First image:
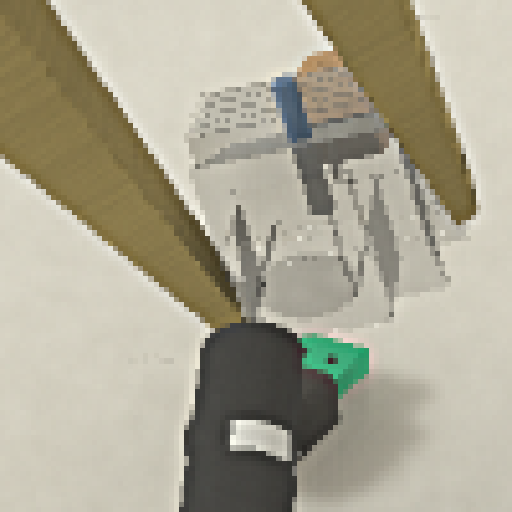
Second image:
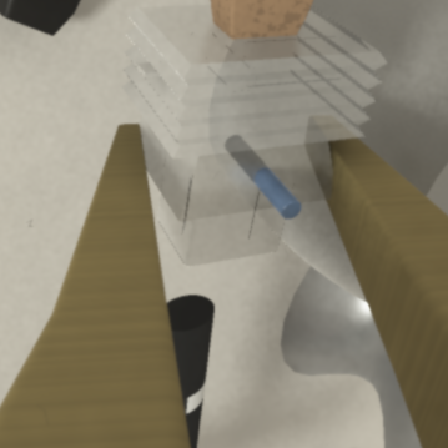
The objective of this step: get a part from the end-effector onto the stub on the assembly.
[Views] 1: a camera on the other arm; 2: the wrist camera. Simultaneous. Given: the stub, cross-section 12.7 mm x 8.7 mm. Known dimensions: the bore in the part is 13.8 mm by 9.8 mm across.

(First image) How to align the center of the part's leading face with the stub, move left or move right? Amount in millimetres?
6 mm left
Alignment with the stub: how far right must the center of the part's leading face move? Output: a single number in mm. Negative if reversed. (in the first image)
-6
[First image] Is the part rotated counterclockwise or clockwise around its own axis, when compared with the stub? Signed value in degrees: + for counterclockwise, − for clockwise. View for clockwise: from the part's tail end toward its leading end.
-12
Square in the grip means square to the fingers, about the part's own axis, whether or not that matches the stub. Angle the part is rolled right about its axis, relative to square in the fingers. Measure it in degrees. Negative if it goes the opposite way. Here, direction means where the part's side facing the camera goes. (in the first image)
16
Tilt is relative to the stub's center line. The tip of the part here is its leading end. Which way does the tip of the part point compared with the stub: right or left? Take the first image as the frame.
Left
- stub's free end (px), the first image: (252, 350)
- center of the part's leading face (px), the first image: (308, 286)
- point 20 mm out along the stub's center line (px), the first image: (260, 268)
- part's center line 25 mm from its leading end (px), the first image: (326, 194)
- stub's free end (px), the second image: (186, 312)
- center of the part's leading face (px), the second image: (216, 234)
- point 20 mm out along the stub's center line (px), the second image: (193, 236)
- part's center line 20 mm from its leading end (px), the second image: (232, 145)
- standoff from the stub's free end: 17 mm
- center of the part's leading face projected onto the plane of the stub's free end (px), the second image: (208, 297)
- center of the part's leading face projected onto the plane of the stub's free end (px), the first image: (304, 356)
